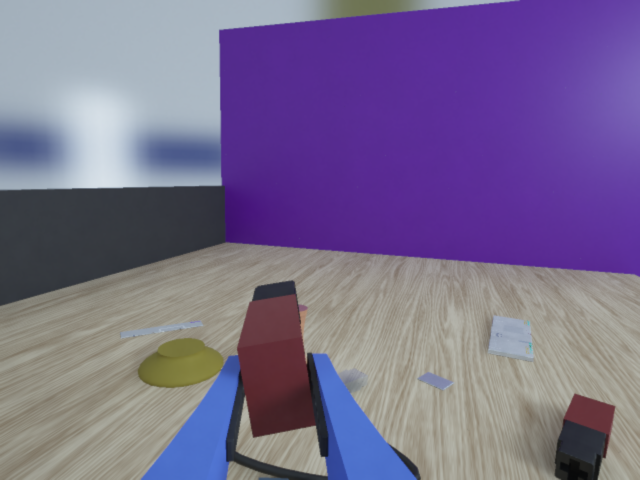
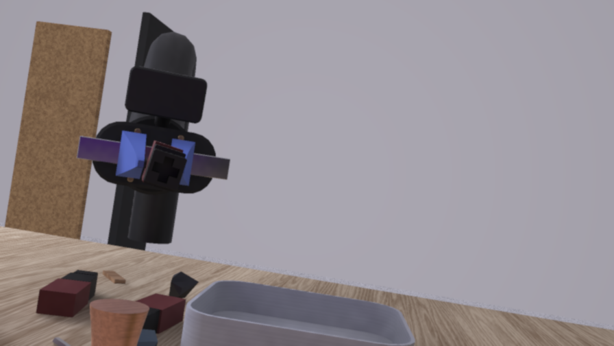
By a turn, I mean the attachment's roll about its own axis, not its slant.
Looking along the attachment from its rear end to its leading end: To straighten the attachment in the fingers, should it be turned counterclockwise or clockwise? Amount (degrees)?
9 deg clockwise
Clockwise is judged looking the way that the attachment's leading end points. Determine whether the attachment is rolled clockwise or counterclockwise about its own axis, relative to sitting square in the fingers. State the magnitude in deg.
9 deg counterclockwise
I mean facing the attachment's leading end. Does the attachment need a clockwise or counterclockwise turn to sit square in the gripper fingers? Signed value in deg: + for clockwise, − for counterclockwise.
-9
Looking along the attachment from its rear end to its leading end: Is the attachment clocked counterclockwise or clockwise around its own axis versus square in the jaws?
counterclockwise
